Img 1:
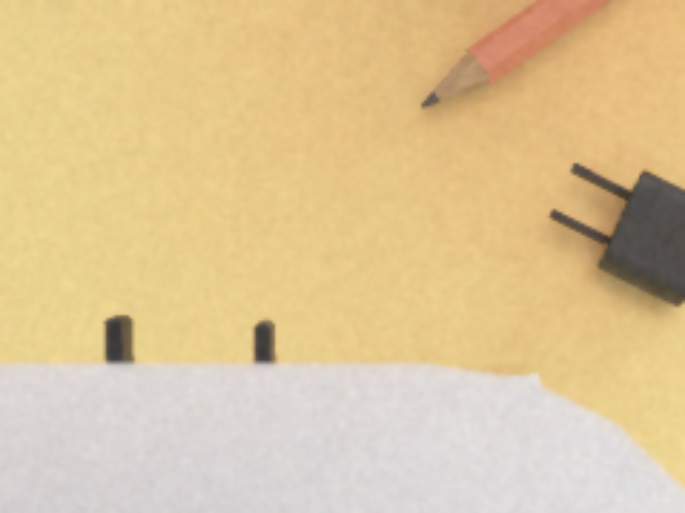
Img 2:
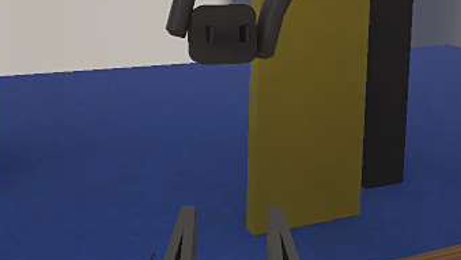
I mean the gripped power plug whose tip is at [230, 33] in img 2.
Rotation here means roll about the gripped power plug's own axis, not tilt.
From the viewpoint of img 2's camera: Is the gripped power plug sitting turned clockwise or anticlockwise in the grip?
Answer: anticlockwise
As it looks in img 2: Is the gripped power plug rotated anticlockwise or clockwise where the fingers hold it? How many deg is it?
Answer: anticlockwise, 16.1 deg
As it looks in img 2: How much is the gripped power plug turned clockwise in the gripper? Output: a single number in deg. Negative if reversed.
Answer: -16.1
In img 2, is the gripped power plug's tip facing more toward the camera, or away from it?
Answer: toward
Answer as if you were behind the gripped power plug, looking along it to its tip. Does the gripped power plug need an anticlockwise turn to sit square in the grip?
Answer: yes
